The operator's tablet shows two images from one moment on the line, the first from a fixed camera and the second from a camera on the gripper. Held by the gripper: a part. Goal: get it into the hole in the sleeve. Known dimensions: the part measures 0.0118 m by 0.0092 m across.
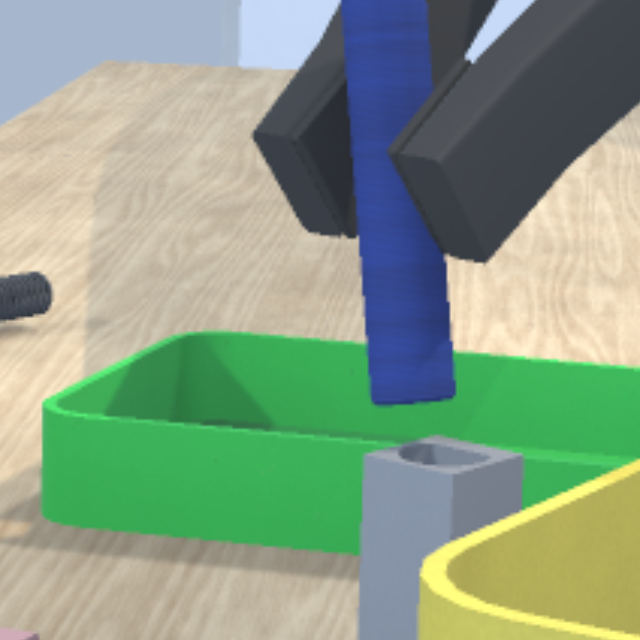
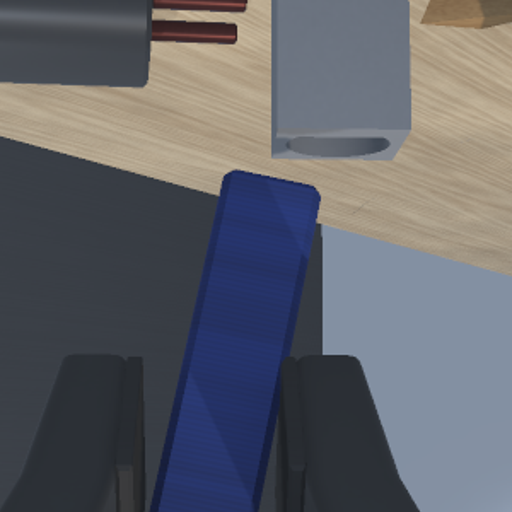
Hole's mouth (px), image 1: (444, 454)
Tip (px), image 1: (414, 401)
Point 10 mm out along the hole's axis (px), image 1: (447, 382)
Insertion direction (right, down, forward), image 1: [-0.06, 0.99, 0.15]
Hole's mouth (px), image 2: (338, 145)
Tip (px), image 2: (272, 183)
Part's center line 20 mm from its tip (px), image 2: (238, 349)
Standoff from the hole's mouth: 5.5 mm
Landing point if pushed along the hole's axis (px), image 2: (272, 138)
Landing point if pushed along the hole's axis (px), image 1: (412, 440)
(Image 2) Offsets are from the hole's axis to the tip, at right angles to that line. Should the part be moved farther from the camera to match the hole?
Yes
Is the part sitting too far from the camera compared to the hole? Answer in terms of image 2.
No
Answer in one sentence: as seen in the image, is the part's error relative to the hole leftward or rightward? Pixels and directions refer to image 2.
Its error is leftward.
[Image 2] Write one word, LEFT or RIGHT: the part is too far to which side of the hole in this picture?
LEFT
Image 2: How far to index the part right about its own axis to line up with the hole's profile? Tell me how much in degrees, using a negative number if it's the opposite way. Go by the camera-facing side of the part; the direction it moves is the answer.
0.0
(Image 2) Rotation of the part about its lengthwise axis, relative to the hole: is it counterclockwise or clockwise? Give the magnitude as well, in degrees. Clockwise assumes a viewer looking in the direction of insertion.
0.0°
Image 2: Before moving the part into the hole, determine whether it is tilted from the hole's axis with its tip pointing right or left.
Right
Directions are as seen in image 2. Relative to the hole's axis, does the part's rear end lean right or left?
Left
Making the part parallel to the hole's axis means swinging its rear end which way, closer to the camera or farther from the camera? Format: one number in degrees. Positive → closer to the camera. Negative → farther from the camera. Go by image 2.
-4.8
